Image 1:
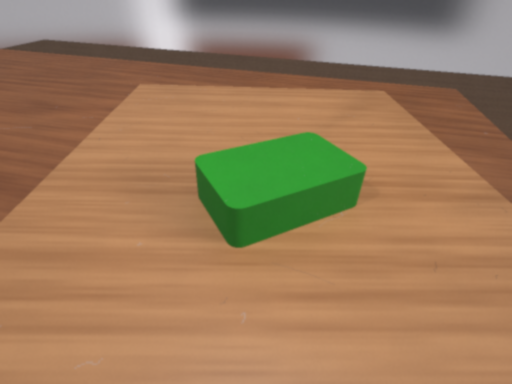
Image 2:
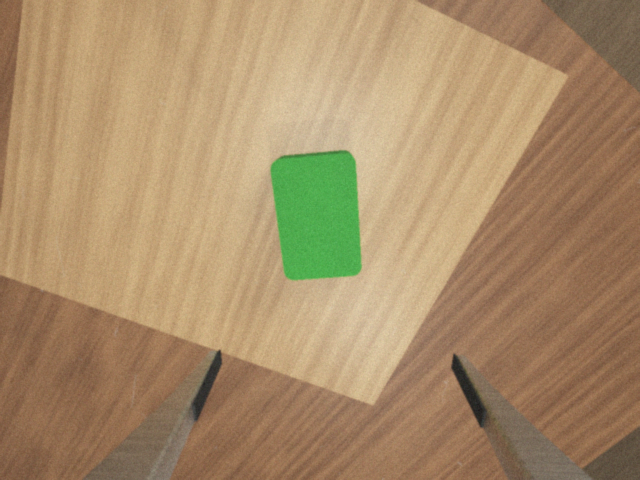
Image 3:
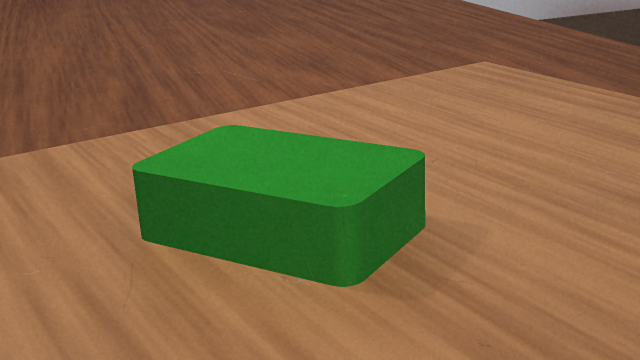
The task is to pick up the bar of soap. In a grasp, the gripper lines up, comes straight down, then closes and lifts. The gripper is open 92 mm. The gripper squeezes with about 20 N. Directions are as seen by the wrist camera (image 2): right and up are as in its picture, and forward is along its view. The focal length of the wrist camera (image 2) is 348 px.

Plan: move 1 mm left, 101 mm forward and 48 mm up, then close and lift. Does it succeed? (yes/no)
yes

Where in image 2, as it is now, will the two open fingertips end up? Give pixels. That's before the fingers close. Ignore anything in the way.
[260, 238] and [394, 239]

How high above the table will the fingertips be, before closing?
14 mm

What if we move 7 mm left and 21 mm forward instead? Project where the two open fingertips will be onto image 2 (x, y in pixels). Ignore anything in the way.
[218, 341] and [418, 344]

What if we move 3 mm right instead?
[227, 355] and [458, 360]

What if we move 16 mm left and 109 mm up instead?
[181, 85] and [410, 85]

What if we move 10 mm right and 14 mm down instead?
[246, 392] and [476, 397]
